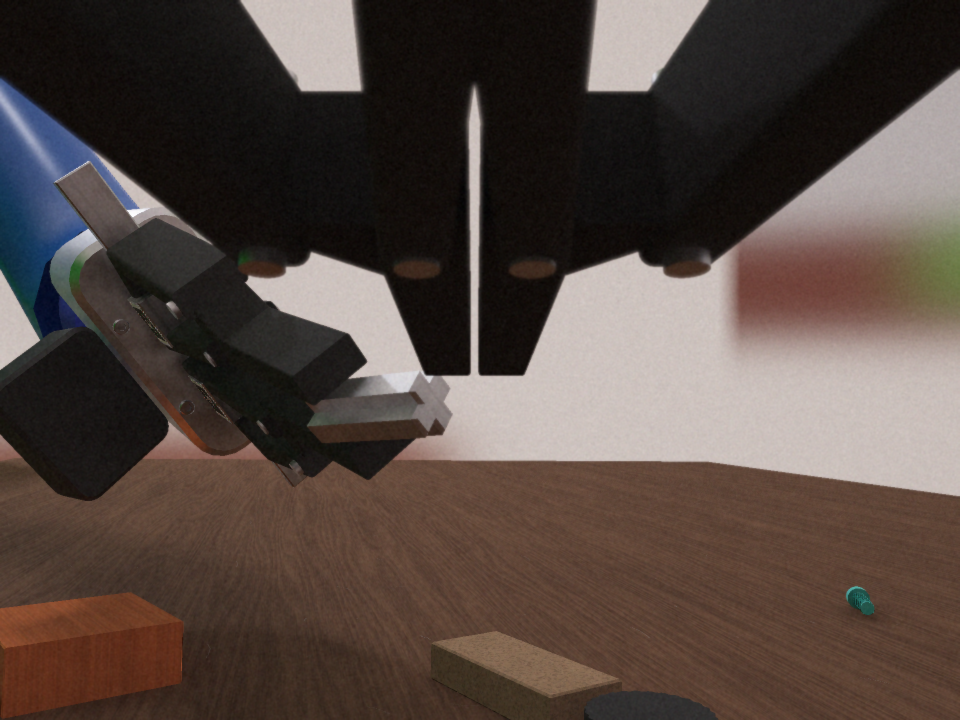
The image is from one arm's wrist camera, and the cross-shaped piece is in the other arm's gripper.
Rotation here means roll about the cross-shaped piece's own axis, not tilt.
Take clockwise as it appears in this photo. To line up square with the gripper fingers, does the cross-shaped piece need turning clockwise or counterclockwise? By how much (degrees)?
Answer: clockwise, 8°

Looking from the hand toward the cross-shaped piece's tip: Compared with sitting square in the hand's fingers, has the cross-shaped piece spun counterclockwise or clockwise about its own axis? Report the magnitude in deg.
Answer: clockwise, 8°

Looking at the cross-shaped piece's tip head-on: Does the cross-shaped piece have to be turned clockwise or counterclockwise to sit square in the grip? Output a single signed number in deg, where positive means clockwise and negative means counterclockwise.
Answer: 8
